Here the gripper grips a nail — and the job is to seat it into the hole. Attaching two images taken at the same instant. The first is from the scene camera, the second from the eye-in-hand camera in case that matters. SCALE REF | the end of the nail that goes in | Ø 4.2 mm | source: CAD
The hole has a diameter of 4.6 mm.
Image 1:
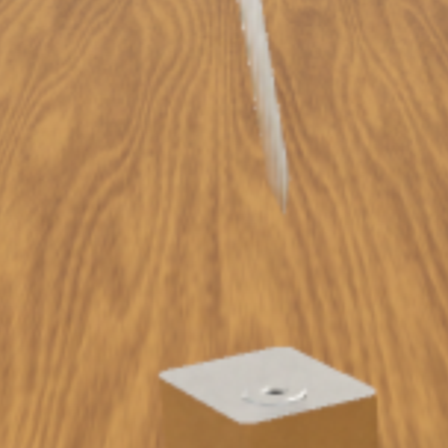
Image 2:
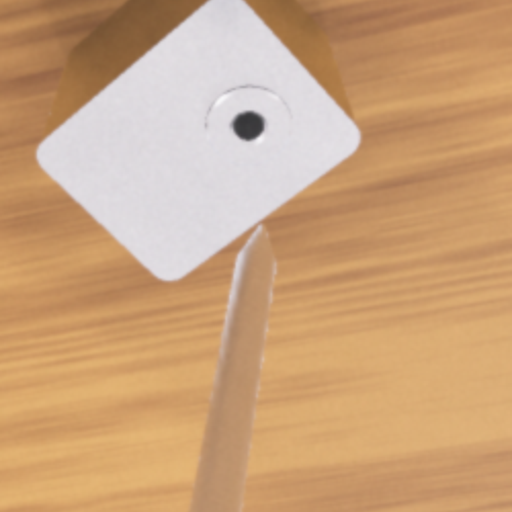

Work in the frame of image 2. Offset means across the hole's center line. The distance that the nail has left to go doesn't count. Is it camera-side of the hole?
Yes.
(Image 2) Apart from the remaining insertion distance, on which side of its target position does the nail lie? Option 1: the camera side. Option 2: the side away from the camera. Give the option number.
1
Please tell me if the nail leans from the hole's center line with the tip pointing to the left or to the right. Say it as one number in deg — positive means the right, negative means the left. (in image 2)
10
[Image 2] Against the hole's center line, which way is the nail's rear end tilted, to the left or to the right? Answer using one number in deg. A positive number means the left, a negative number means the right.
10
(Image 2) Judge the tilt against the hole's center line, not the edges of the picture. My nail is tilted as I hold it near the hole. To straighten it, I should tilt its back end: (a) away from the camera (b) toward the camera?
b
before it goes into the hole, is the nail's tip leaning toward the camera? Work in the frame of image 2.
yes
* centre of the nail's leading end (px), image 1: (284, 214)
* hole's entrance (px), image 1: (274, 390)
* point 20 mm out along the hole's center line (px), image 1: (268, 291)
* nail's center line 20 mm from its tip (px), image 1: (266, 105)
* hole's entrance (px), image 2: (248, 128)
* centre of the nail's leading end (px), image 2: (262, 226)
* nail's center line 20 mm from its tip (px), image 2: (241, 354)
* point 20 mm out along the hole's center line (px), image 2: (255, 194)
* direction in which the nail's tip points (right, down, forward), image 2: [0.21, -0.57, 0.80]
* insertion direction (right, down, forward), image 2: [0.07, -0.45, 0.89]
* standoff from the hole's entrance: 35.0 mm
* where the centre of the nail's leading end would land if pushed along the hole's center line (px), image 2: (249, 102)
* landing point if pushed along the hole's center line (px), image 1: (295, 390)
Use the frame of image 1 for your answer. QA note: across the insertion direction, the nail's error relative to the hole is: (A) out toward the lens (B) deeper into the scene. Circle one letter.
A
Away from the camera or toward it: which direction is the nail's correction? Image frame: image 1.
Away from the camera.
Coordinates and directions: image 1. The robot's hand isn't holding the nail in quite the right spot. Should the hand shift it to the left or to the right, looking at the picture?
It should shift it to the left.
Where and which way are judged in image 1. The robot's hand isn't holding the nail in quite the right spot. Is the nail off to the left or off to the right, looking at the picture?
It's off to the right.
